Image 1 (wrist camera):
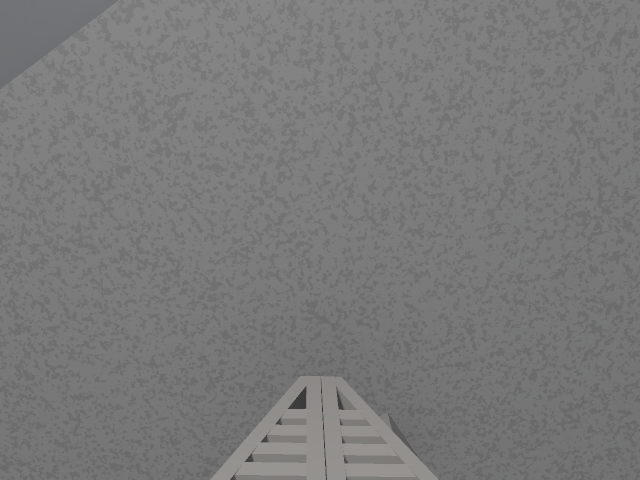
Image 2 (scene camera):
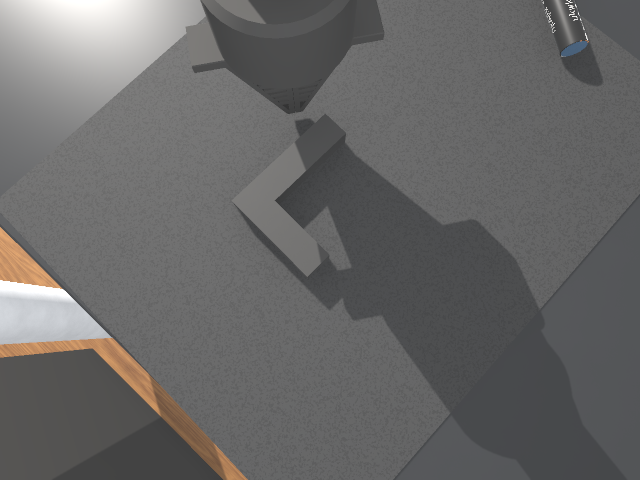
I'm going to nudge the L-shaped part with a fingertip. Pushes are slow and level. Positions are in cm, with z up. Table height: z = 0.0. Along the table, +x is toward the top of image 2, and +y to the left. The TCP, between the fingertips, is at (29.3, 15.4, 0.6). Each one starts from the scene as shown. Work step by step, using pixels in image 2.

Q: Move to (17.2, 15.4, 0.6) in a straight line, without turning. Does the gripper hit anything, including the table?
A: Path of the gripper's tip: (294, 109) to (293, 288)
Height above the table: 0.6 cm to 0.6 cm
After 1.8 cm, a finger hits the L-shaped part at (307, 130).
Answer: Yes.

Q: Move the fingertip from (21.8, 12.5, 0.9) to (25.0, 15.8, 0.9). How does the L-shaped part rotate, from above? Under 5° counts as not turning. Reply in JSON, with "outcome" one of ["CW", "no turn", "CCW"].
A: Center of mass: (290, 195)
Path: (338, 216) to (288, 167)
Looking along the push, its line passes 1.2 cm right of the center of mass.
Pushing on the right turns it counterclockwise.
Answer: {"outcome": "CCW"}

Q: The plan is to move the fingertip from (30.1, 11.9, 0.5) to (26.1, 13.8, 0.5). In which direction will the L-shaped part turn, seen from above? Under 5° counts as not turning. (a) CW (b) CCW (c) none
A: Center of mass: (290, 195)
Path: (346, 98) to (318, 154)
Looking along the push, its line passes 0.4 cm left of the center of mass.
That leaves almost no lever to turn it.
Answer: c

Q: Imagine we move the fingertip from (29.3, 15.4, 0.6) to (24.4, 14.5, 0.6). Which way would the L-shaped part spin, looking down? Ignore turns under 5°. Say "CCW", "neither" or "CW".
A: Center of mass: (290, 195)
Path: (294, 109) to (308, 178)
Looking along the push, its line passes 1.3 cm left of the center of mass.
Pushing on the left turns it clockwise.
Answer: CW

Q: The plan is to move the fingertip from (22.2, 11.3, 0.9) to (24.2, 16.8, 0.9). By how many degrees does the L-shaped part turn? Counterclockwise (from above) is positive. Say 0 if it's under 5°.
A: Center of mass: (290, 195)
Path: (357, 209) to (271, 179)
Looking along the push, its line passes 0.6 cm right of the center of mass.
Pushing on the right turns it counterclockwise.
Answer: 15

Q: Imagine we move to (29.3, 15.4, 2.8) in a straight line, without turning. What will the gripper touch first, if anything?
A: Path of the gripper's tip: (294, 109) to (292, 92)
Height above the table: 0.6 cm to 2.8 cm
Nothing is in the way.
Answer: Nothing

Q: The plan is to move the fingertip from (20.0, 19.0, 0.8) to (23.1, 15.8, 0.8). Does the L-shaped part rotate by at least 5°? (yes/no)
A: Center of mass: (290, 195)
Path: (237, 243) to (287, 195)
Looking along the push, its line passes 0.1 cm left of the center of mass.
That leaves almost no lever to turn it.
Answer: no

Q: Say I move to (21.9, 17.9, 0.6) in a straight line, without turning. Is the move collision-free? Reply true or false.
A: Path of the gripper's tip: (294, 109) to (255, 215)
Height above the table: 0.6 cm to 0.6 cm
After 2.8 cm, a finger hits the L-shaped part at (293, 143).
Answer: false
